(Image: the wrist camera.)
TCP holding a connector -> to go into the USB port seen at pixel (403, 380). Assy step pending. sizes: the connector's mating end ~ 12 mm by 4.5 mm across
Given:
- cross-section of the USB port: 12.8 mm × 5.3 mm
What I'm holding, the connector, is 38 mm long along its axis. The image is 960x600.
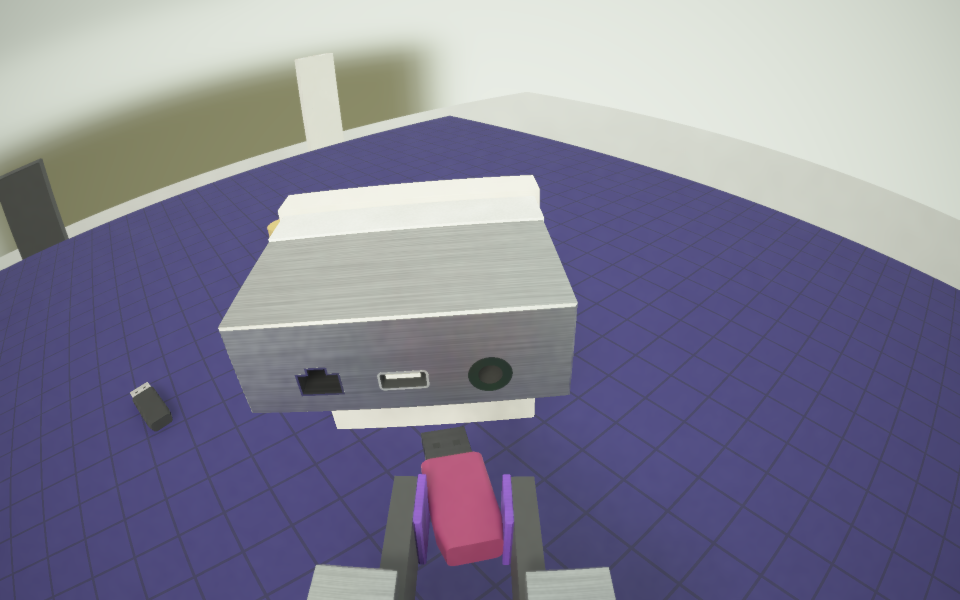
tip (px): [442, 434]
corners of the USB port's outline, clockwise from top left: [379, 374], [425, 371], [427, 386], [382, 388]
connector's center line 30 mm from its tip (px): [467, 523]
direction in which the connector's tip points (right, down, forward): [-0.23, -0.52, 0.82]
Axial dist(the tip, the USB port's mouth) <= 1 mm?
no
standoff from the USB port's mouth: 11 mm
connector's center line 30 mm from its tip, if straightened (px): [444, 527]
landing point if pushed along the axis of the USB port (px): [442, 407]
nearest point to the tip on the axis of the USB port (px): [401, 407]
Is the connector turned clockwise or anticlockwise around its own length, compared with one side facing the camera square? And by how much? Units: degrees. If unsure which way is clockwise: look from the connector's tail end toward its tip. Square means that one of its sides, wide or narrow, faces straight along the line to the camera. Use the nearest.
clockwise, 8°
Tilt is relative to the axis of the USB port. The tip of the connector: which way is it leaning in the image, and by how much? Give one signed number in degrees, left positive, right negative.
10°
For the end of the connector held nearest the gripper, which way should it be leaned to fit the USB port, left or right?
left
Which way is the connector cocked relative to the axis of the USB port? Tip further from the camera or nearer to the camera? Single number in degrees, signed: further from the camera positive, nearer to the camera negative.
2
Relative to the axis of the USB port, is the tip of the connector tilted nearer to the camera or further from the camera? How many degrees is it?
further, 2°
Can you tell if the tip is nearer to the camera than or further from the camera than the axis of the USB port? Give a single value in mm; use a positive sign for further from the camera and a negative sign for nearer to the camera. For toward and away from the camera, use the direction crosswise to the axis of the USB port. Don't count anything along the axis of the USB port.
10
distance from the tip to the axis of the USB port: 15 mm
